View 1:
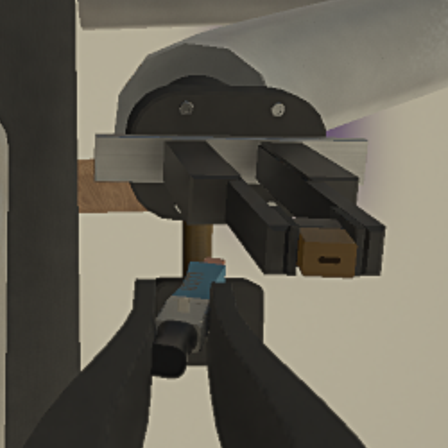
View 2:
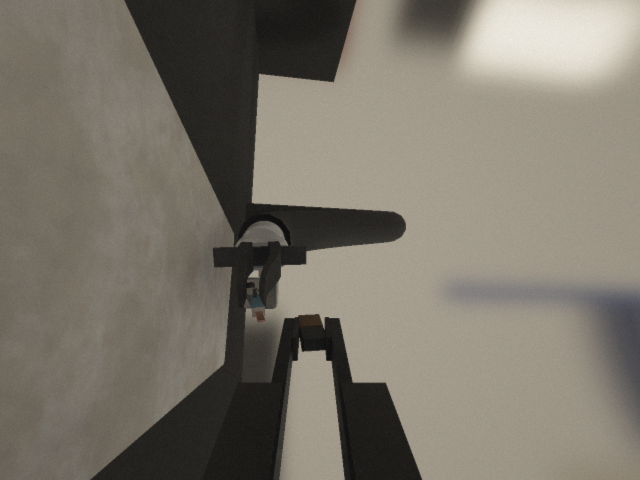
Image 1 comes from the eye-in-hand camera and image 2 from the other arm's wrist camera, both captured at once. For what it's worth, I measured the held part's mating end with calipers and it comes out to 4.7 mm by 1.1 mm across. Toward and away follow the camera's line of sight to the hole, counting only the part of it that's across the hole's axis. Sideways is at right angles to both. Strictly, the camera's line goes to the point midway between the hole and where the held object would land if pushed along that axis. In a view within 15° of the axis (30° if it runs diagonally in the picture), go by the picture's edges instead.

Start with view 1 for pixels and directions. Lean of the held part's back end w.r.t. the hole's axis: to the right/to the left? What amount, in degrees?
left, 10°

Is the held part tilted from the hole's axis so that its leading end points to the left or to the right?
right

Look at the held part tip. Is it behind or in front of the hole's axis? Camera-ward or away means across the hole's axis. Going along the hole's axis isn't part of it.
in front

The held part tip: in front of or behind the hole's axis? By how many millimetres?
in front, 10.9 mm

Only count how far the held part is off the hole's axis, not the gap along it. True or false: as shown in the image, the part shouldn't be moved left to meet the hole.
True

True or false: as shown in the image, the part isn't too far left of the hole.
False
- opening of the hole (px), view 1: [329, 260]
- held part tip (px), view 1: [215, 260]
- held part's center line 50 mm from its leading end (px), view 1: [175, 340]
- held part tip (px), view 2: [261, 321]
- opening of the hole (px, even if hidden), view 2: [308, 321]
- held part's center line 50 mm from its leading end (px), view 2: [251, 290]
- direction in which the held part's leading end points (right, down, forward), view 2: [0.31, 0.21, -0.93]
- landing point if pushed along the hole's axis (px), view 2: [261, 323]
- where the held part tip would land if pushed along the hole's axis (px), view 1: [214, 256]

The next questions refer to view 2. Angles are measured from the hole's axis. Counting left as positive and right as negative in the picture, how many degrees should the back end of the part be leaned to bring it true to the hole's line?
-11°
